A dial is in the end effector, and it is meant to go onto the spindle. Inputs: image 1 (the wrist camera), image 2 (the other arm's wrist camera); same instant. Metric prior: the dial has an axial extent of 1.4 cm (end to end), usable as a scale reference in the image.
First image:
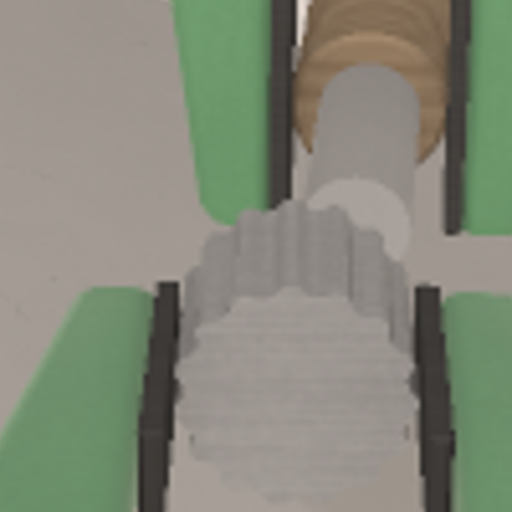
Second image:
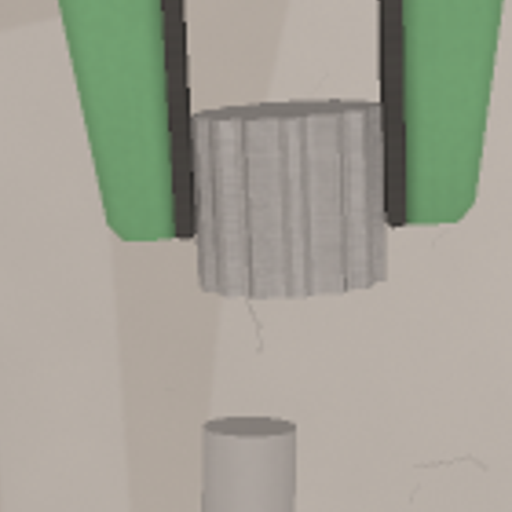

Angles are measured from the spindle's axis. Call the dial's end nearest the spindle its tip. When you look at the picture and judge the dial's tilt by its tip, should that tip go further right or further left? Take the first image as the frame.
The tip should go further right.
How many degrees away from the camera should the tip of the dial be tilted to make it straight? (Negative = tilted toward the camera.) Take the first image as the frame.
-2°
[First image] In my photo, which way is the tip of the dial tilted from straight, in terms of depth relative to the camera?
Away from the camera
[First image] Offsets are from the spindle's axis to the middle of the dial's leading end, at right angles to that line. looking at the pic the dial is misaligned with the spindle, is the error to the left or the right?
to the left
